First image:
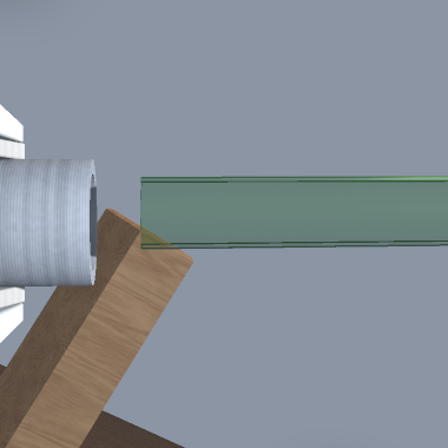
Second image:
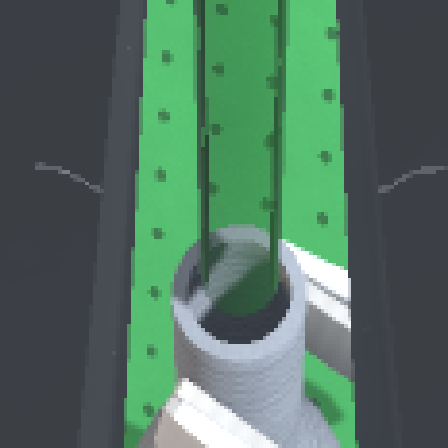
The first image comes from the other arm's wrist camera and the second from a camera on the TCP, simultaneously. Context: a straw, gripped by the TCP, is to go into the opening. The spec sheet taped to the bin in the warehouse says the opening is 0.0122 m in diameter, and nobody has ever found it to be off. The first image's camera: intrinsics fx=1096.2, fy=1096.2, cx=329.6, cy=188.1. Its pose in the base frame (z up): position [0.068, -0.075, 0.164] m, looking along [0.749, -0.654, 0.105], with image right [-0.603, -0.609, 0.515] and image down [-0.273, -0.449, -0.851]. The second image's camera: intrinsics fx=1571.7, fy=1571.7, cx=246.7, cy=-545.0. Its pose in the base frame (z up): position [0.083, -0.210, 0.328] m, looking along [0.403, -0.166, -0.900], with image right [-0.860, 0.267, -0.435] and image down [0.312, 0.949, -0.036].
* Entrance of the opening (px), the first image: [93, 222]
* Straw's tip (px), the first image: [141, 213]
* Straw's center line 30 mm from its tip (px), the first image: [376, 211]
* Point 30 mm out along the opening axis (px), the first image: [329, 220]
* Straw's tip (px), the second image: [239, 274]
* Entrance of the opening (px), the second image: [239, 290]
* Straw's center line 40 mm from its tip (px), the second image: [240, 57]
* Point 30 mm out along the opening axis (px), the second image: [239, 139]
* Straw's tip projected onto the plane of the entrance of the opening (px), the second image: [239, 302]
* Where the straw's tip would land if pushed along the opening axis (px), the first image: [92, 213]
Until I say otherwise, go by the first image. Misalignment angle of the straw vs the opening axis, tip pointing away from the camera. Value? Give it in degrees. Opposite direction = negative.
0
